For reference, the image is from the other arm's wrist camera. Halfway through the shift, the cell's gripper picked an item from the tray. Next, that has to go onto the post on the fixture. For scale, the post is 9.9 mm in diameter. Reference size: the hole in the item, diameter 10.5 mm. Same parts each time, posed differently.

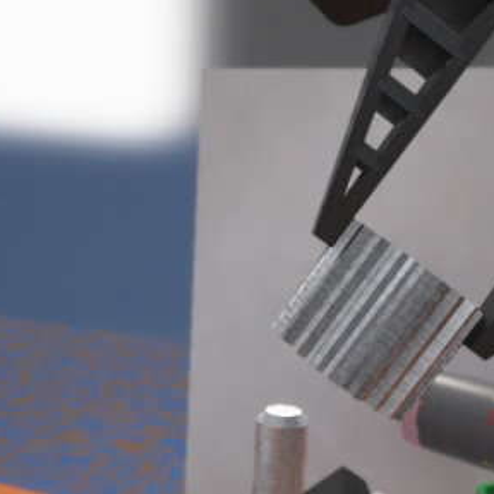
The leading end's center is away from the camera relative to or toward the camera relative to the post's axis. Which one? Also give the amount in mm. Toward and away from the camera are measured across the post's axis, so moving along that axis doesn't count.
toward, 11 mm

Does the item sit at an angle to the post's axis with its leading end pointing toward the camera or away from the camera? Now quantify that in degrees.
toward, 1.7 degrees
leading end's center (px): [337, 370]
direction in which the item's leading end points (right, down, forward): [-0.59, 0.80, 0.15]

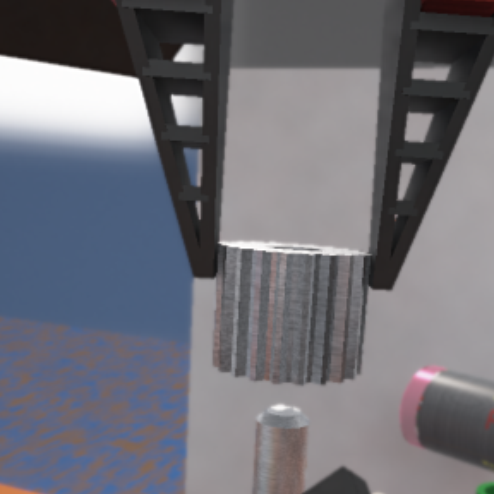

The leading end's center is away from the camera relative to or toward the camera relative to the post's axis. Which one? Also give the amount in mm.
0 mm

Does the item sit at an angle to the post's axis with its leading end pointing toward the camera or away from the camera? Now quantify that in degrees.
0.0 degrees
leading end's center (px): [286, 366]
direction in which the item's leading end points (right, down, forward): [-0.07, 0.98, 0.19]

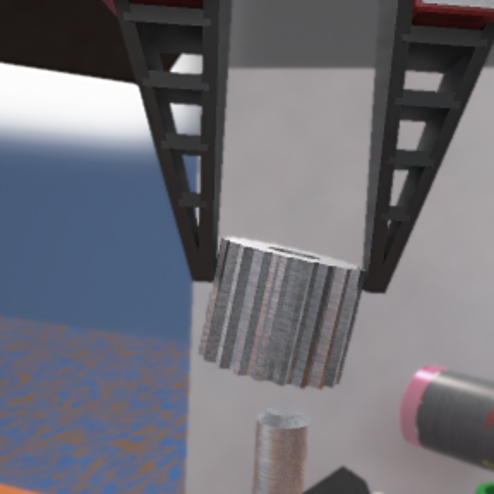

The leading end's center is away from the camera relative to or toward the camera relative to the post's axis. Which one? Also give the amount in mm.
away, 4 mm

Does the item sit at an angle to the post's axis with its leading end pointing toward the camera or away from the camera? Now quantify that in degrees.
0.0 degrees
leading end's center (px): [269, 365]
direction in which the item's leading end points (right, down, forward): [-0.22, 0.96, 0.18]

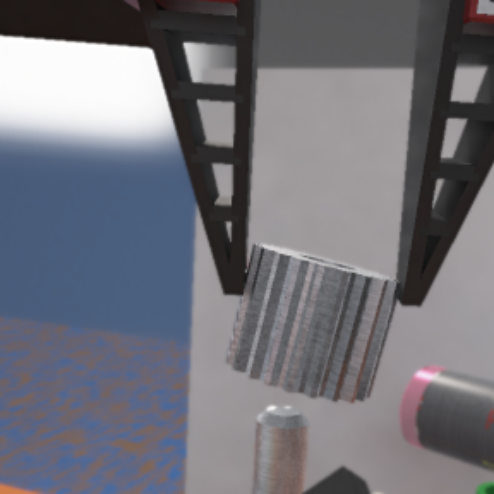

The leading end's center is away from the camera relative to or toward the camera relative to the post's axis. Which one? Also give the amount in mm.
0 mm

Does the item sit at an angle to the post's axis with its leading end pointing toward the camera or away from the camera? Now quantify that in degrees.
toward, 0.9 degrees
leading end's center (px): [297, 376]
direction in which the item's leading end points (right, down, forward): [-0.25, 0.95, 0.17]

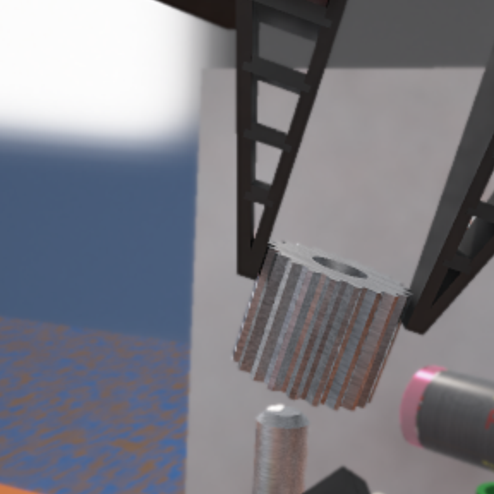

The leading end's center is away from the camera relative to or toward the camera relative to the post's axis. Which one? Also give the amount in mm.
away, 2 mm

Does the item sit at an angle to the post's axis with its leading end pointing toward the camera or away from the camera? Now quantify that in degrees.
away, 5.9 degrees
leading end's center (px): [301, 375]
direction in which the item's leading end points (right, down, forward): [-0.32, 0.91, 0.28]

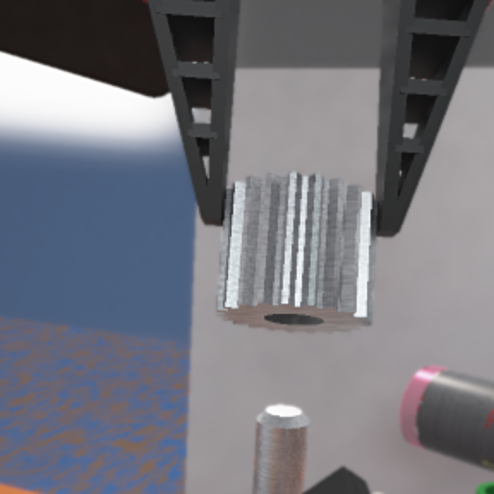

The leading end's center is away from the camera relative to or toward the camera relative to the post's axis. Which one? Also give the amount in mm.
toward, 5 mm

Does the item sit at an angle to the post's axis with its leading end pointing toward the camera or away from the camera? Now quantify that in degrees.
toward, 19.6 degrees
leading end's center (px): [293, 319]
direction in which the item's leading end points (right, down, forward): [-0.06, 0.99, -0.15]
